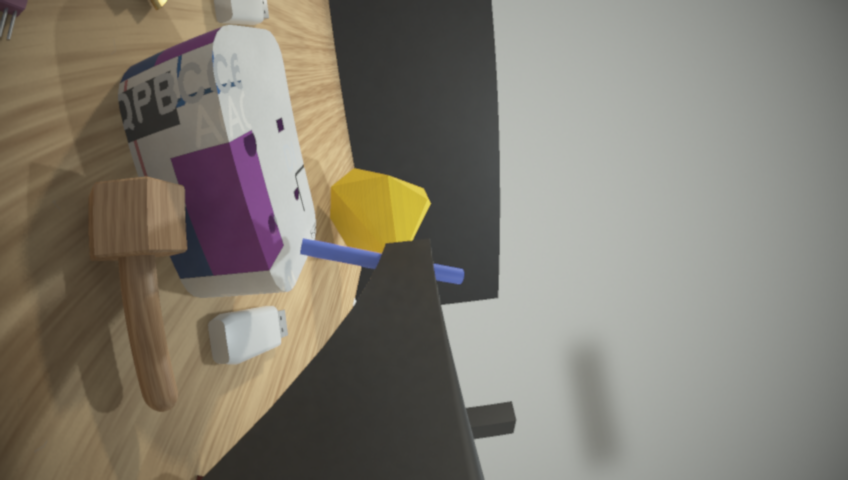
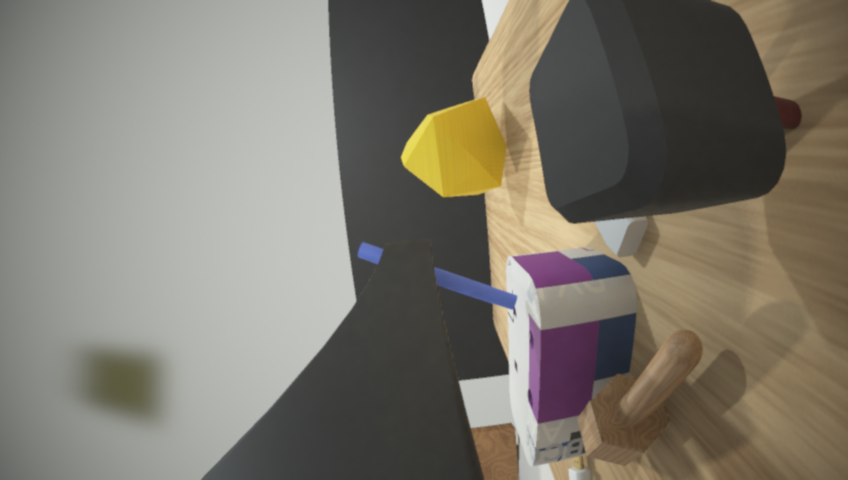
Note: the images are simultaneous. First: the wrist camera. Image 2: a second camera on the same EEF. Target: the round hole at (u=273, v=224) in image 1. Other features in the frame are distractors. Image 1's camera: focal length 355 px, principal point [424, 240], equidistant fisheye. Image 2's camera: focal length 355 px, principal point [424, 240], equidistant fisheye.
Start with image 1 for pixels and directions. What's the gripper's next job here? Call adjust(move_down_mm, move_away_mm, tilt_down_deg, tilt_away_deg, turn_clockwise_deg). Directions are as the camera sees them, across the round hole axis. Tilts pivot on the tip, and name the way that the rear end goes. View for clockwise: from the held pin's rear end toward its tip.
adjust(-7.3, -10.5, -19, -17, 0)

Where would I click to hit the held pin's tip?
[301, 246]

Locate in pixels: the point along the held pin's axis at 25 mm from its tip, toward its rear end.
[379, 261]

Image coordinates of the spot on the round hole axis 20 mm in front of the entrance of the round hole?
[340, 215]

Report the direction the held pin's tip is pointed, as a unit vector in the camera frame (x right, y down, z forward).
[-0.94, -0.20, -0.28]

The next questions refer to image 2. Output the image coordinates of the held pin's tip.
[514, 302]

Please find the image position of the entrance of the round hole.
[531, 339]

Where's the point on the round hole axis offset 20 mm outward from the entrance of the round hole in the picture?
[469, 347]

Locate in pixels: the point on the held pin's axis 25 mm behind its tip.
[441, 278]

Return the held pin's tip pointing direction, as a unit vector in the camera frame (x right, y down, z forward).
[0.94, 0.32, -0.07]

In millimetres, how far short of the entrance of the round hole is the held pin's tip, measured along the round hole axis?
4 mm

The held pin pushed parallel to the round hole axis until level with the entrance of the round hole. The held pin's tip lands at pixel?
[525, 301]

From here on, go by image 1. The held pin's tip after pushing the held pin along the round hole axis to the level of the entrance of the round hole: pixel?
[290, 247]
